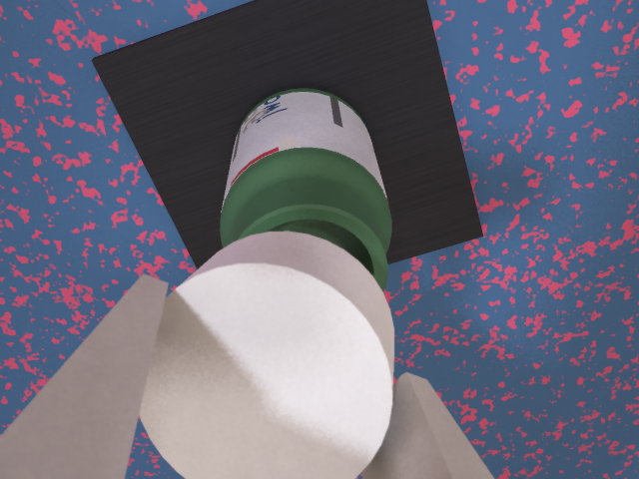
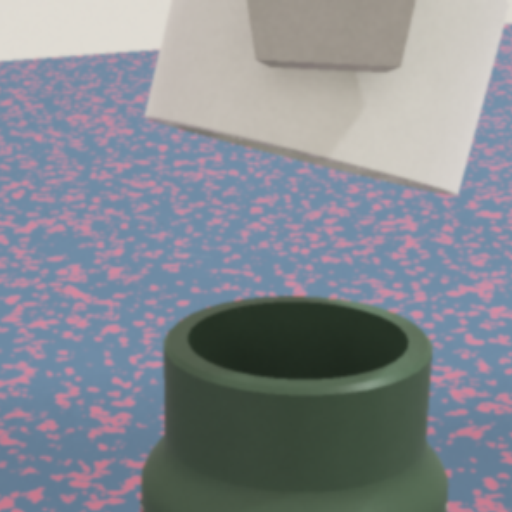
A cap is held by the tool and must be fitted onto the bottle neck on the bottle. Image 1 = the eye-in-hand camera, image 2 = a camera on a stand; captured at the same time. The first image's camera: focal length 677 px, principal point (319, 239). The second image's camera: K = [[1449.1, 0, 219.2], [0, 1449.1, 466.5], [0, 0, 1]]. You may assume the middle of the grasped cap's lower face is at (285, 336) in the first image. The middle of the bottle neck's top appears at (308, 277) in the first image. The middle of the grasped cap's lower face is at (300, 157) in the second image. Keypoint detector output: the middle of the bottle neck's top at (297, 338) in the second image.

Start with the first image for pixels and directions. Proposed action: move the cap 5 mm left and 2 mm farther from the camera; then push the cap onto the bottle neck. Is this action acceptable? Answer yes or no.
No. That move goes the wrong way. Swing the cap's rear end 9° right and 17° farther from the camera, pivoting on its leading end. Shift the cap 5 mm right and 2 mm farther from the camera. Then guide it straight on.
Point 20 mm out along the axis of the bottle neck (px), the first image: (309, 326)
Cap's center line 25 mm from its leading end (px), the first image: (261, 387)
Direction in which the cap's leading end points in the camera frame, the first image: [0.12, -0.22, 0.97]
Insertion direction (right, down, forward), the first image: [-0.04, -0.50, 0.87]
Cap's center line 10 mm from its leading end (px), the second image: (318, 87)
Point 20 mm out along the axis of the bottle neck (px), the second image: (301, 205)
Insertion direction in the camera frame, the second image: [0.00, 0.90, 0.43]
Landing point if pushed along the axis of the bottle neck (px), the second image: (296, 325)
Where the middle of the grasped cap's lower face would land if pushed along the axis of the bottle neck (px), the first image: (286, 271)

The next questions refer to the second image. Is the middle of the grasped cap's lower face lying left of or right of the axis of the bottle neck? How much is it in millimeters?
0 mm

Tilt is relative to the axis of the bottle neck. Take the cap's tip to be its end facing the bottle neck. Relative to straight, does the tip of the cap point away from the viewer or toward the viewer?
toward

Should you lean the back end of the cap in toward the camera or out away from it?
toward
